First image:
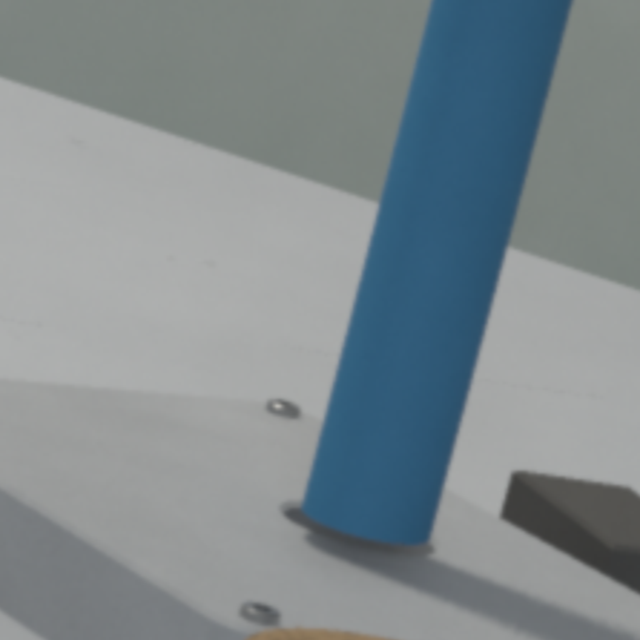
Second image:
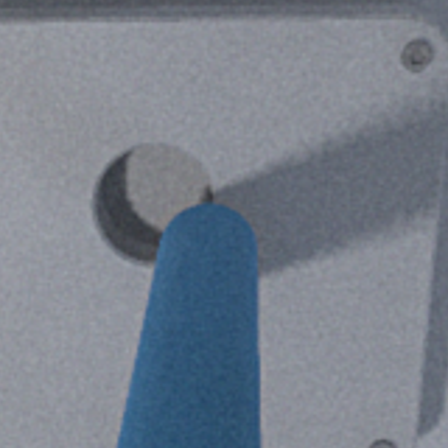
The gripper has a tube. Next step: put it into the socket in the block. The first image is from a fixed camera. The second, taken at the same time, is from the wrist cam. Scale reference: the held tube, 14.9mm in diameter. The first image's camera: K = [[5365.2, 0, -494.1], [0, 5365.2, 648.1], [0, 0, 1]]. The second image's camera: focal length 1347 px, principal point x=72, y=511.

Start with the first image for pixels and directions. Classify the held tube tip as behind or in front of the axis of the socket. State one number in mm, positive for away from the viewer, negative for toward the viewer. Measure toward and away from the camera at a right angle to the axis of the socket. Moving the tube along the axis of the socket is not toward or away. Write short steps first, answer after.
The first image: tip at x=365, y=523, socket at x=360, y=527
The second image: tip at x=208, y=252, socket at x=154, y=206
Let g be the gap along the axis, d the offset away from the first image's camera, and s the offset to the right in the first image
s ≈ 0.4 mm
In the first image it looks 0.6 mm out along the axis: 0.97 g + 0.22 d = 0.6
In the second image it looks 9.6 mm across the axis (right is positive): -0.9 d + 0.43 s = 9.6
Solving: g = 3.0 mm, d = -10.5 mm
Final answer: -10.5
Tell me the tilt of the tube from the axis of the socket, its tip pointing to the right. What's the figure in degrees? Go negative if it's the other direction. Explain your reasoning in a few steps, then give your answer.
Tip at x=365, y=523
50 mm back along its center line: x=477, y=95
If it were straight, that would be at x=478, y=95
The difference has a component of 1.3 px to the left
At about 9.15 px/mm, that's 1.3 / 9.15 = 0.1 mm
Its back end leans asin(0.1 / 50) = 0° that way
Final answer: 0
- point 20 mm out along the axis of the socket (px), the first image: x=404, y=361
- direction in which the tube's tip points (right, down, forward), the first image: [-0.20, 0.94, 0.28]
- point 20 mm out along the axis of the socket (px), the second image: x=145, y=242
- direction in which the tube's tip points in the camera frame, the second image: [0.12, -0.45, 0.88]
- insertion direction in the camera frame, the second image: [0.11, -0.45, 0.88]
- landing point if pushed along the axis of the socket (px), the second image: x=208, y=246
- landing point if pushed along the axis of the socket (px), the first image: x=358, y=548
